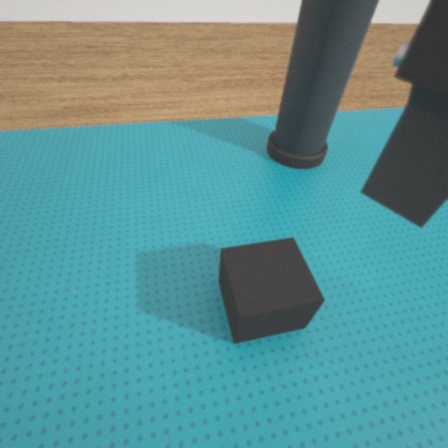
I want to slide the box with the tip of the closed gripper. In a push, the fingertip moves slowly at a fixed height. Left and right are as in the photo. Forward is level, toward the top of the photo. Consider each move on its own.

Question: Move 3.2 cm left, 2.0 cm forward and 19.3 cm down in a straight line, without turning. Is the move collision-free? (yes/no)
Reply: no

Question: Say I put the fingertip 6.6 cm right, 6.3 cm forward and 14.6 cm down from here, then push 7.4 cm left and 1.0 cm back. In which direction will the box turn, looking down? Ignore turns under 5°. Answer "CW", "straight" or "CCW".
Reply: straight

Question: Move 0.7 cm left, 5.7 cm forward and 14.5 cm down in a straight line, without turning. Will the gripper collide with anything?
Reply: Yes
